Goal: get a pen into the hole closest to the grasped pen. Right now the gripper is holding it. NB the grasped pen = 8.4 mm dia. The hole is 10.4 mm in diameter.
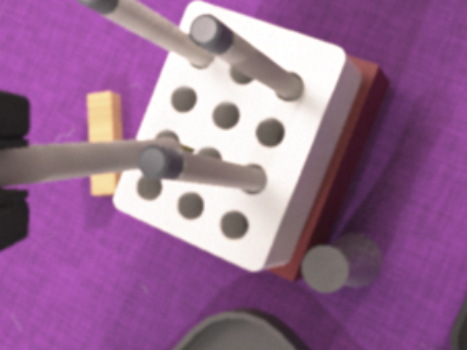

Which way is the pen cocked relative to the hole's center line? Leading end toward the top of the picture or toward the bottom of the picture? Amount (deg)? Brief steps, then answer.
Leading end at (194, 149)
50 mm back along its center line: (123, 156)
If it were straight, that would be at (134, 135)
The difference has a component of 22.8 px toward the bottom of the picture
At about 3.77 px/mm, that's 22.8 / 3.77 = 6.0 mm
Its tail end leans asin(6.0 / 50) = 7° that way, so its leading end points toward the top of the picture
Answer: 7 degrees up

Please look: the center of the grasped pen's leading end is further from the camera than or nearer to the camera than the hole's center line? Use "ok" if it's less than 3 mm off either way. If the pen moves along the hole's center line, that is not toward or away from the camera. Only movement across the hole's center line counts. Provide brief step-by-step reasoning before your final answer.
Leading end at (194, 149), hole at (208, 160)
Gap along the axis ≈ 29.1 mm
Pushed straight in, it lands at (221, 156)
Its miss has a component of 11.9 px nearer to the camera
Scale that way ≈ 2.71 px/mm
Offset = 11.9 / 2.71 = 4.4 mm
Answer: nearer

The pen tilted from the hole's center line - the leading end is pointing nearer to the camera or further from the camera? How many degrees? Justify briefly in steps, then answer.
Leading end at (194, 149)
50 mm back along its center line: (123, 156)
If it were straight, that would be at (134, 135)
The difference has a component of 6.6 px further from the camera
At about 3.44 px/mm, that's 6.6 / 3.44 = 1.9 mm
Its tail end leans asin(1.9 / 50) = 2° that way, so its leading end points nearer to the camera
Answer: 2 degrees nearer
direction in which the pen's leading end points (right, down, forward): [0.45, 0.02, 0.89]
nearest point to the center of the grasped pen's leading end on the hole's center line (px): (180, 154)
